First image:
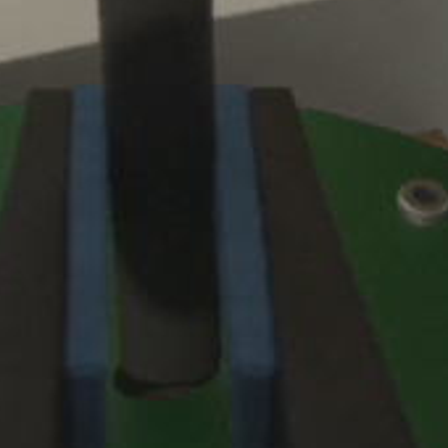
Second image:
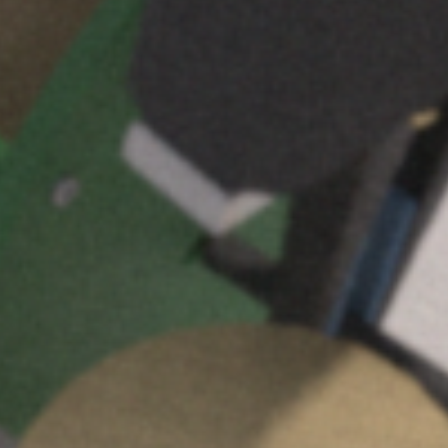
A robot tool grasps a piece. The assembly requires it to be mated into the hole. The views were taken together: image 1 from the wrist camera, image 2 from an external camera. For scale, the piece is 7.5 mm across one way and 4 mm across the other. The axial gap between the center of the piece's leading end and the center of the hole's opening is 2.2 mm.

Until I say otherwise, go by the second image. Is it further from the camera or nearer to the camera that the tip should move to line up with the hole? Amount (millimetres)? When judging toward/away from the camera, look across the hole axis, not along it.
Further, 0.9 mm

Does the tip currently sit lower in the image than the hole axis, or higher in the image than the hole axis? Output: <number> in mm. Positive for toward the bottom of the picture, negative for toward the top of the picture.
-0.5

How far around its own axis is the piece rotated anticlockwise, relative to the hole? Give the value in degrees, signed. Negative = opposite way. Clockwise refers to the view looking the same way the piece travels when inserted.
-17

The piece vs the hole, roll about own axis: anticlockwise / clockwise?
Clockwise

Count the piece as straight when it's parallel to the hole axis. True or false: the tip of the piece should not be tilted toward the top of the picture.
False

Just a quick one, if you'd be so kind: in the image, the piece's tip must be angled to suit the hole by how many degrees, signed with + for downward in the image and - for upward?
-4°

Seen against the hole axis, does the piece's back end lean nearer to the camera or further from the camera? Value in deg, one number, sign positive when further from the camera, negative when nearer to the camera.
-2

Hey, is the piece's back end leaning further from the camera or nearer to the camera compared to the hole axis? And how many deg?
Nearer, 2°
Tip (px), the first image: x=171, y=359
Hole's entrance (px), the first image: x=167, y=370
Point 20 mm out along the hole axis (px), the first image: x=164, y=160
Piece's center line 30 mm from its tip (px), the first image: x=157, y=50
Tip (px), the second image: x=215, y=248
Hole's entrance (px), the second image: x=203, y=243
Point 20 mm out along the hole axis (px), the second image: x=314, y=327
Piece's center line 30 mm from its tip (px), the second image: x=390, y=360
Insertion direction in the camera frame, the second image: [-0.74, -0.60, 0.30]
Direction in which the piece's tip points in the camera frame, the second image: [-0.77, -0.55, 0.34]
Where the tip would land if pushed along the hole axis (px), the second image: x=203, y=238
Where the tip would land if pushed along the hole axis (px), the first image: x=171, y=381
